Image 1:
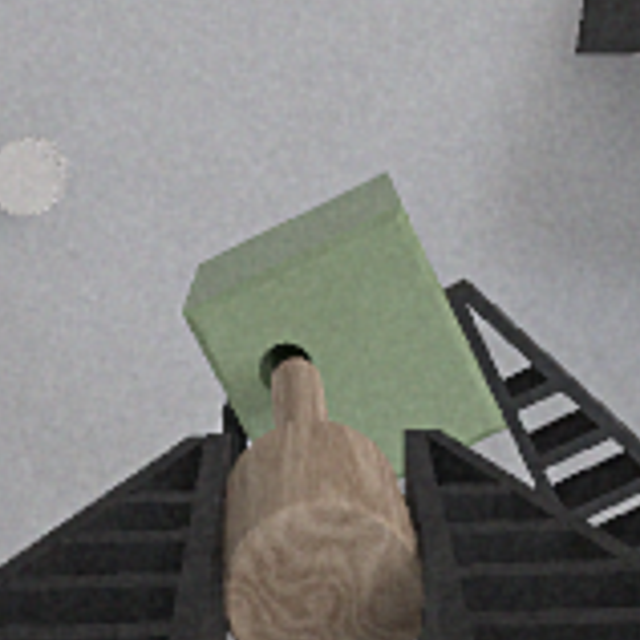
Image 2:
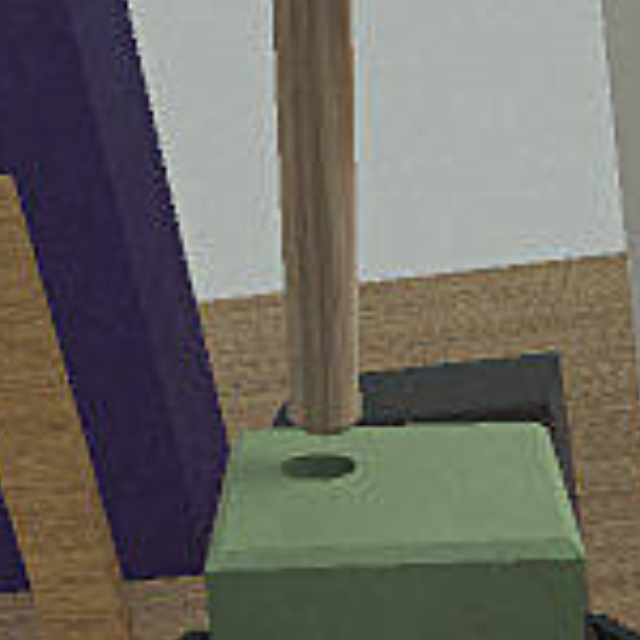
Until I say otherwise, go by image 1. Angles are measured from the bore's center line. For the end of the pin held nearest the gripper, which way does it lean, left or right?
right

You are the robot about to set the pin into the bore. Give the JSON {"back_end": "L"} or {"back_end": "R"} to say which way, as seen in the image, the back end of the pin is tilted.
{"back_end": "R"}

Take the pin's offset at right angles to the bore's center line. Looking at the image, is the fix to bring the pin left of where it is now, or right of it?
The fix is to bring it left.

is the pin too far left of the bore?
no

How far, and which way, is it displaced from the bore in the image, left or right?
1.2 mm right
